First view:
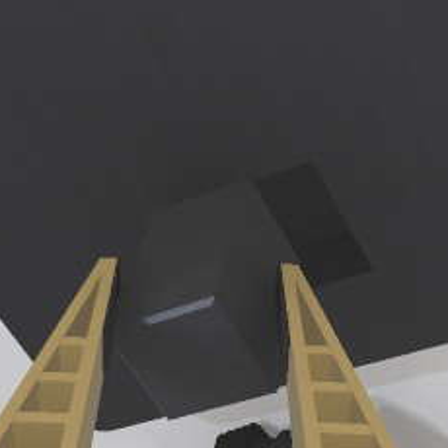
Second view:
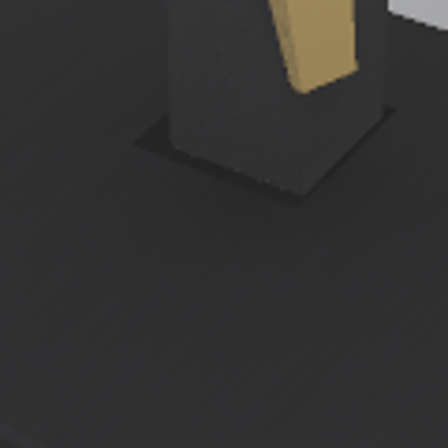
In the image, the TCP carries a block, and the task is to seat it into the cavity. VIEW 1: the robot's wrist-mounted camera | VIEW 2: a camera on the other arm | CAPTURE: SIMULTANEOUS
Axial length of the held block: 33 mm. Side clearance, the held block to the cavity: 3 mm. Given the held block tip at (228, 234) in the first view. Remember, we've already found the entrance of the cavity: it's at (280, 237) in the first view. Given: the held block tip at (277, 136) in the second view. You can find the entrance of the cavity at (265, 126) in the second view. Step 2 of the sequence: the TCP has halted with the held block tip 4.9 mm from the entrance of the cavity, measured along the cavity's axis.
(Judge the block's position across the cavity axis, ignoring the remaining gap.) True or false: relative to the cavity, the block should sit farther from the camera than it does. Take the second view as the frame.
True
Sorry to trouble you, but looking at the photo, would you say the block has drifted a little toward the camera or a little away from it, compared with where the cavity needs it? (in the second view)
toward
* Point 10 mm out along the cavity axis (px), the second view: (266, 61)
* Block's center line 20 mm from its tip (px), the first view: (206, 308)
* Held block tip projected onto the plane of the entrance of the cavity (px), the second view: (276, 168)
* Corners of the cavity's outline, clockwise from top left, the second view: (130, 144), (236, 52), (397, 109), (297, 208)
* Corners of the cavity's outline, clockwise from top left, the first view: (187, 205), (311, 160), (373, 270), (252, 307)
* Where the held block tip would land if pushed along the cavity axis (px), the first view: (233, 218)
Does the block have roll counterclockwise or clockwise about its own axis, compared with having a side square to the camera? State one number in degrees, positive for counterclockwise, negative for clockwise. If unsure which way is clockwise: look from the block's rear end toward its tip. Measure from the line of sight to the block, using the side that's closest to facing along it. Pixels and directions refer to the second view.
-31.5
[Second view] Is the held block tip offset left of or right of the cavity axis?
Right
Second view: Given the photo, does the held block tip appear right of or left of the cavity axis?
Right
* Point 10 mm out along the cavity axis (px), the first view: (272, 272)
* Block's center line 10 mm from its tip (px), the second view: (278, 69)
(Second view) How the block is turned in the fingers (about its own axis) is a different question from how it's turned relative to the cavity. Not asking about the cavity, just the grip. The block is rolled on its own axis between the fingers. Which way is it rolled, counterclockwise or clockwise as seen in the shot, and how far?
Counterclockwise, 31.1°
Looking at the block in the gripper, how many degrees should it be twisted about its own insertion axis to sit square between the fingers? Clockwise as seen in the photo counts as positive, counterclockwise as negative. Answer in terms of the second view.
31.1°
